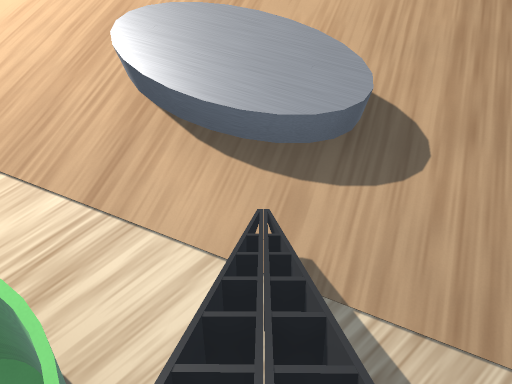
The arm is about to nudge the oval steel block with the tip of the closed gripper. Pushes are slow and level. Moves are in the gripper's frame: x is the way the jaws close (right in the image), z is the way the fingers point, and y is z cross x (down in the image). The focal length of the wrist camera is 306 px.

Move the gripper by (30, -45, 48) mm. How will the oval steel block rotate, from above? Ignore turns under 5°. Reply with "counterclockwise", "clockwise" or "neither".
counterclockwise
